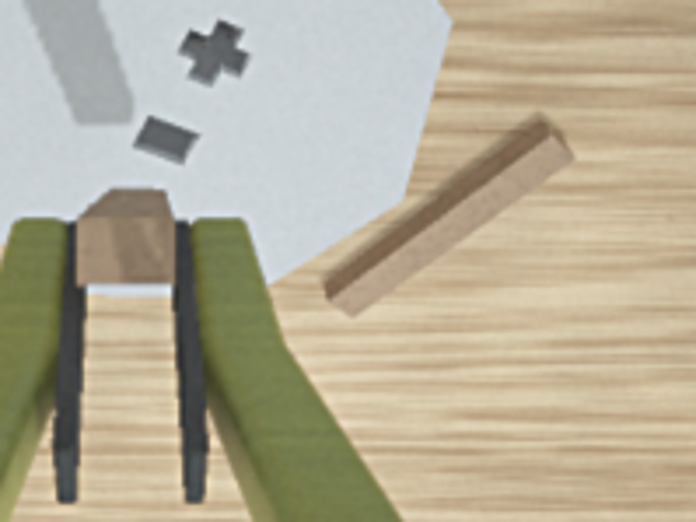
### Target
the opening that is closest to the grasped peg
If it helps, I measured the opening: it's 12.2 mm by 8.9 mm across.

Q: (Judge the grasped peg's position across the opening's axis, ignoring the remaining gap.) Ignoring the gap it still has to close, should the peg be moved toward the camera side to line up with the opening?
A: Yes

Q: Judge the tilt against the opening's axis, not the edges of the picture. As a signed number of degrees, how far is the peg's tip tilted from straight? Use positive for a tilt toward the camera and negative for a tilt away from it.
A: -35°

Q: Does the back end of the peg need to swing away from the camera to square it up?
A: Yes

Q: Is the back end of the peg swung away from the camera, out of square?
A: No

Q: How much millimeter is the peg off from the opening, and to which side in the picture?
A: 6.2 mm to the left

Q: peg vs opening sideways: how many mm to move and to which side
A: 6.2 mm, right

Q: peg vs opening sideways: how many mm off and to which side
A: 6.2 mm, left

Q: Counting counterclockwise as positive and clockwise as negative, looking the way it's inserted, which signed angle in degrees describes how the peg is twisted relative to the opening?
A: 24°

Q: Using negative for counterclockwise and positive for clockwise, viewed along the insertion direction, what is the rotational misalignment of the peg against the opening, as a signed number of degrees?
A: -24°

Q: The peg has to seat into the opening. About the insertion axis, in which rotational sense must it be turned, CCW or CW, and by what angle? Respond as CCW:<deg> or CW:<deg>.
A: CW:24
